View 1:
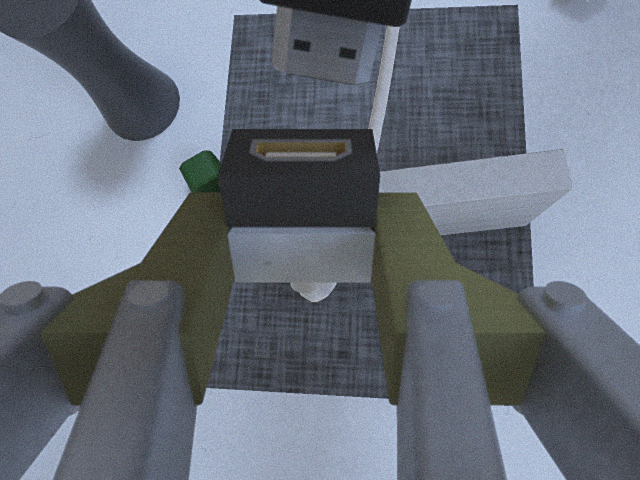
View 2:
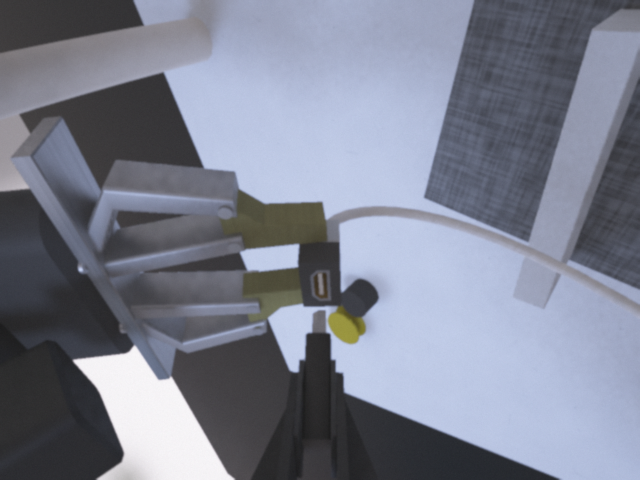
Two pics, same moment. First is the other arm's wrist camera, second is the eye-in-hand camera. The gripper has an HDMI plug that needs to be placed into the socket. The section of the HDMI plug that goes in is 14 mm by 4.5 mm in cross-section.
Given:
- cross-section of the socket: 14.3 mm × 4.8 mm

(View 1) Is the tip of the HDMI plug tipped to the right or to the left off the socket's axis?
Left
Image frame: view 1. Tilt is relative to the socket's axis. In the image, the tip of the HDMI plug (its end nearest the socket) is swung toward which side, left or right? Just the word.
left
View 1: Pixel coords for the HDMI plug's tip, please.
(320, 74)
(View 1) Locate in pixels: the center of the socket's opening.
(300, 150)
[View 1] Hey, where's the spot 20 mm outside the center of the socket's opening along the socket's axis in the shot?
(296, 17)
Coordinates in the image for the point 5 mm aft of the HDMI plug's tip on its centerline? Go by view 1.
(326, 38)
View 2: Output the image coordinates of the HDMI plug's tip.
(319, 319)
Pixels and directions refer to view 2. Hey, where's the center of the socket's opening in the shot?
(320, 285)
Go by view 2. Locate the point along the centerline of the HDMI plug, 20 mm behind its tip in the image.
(318, 377)
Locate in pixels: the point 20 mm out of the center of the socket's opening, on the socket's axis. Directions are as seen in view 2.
(319, 332)
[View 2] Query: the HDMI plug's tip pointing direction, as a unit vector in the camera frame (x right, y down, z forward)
[0.02, -0.80, 0.60]
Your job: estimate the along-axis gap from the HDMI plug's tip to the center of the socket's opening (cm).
1.25
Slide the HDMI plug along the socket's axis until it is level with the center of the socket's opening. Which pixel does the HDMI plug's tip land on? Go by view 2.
(320, 291)
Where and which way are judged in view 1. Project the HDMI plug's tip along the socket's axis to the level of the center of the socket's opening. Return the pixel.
(320, 150)
